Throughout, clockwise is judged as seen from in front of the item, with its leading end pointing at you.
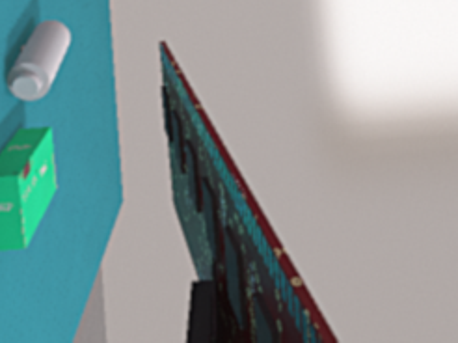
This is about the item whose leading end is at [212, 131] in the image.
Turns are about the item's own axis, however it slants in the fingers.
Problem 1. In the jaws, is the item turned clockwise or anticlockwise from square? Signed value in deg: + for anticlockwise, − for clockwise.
15
